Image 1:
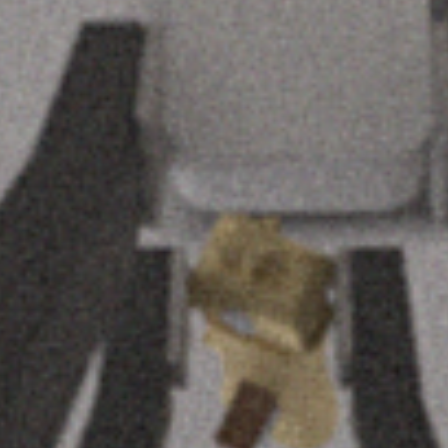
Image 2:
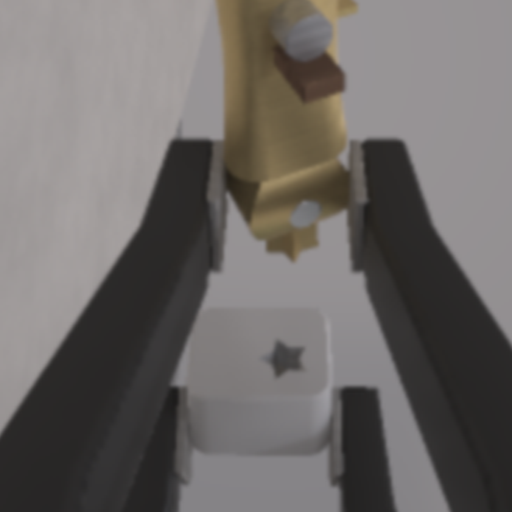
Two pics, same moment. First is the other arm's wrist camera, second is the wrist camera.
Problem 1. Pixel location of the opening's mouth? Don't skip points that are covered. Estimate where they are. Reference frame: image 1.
(256, 133)

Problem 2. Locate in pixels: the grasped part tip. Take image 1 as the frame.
(253, 237)

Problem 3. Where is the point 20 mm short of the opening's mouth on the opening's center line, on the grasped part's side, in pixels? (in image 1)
(260, 198)

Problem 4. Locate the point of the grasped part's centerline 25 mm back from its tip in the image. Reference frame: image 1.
(266, 312)

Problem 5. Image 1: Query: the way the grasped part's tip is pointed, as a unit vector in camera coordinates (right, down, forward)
[-0.05, -0.60, -0.80]

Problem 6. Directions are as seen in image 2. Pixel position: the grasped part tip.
(291, 243)

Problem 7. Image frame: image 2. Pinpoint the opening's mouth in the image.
(284, 358)

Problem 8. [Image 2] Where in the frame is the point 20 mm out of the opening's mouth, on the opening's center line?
(284, 280)

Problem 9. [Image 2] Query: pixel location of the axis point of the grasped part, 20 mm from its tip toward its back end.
(286, 155)

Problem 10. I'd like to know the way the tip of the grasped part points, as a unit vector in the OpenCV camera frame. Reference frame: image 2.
[0.05, 0.81, 0.59]

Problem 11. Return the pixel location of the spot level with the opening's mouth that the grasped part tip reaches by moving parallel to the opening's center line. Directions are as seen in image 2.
(290, 365)

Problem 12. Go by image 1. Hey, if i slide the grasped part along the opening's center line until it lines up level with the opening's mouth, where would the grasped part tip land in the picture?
(246, 146)

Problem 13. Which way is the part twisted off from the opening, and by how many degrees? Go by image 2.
Counterclockwise, 24°

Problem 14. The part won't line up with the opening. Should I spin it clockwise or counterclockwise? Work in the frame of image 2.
Spin it 24° clockwise.

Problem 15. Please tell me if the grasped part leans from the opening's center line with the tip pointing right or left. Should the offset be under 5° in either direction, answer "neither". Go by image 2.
neither

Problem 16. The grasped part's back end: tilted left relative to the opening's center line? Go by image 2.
yes

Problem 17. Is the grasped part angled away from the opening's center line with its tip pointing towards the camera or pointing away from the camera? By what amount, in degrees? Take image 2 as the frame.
5° away

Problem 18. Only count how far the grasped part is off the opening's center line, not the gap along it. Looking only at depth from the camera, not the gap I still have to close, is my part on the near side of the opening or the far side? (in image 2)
It's on the near side.

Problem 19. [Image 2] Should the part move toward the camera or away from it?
away
